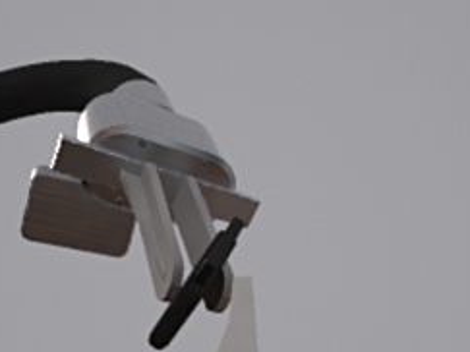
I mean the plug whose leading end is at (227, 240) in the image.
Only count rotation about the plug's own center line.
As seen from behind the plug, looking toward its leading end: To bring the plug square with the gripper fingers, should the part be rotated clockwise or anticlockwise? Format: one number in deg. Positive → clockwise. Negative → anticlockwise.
28

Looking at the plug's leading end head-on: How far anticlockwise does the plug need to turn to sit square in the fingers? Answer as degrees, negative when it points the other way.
28
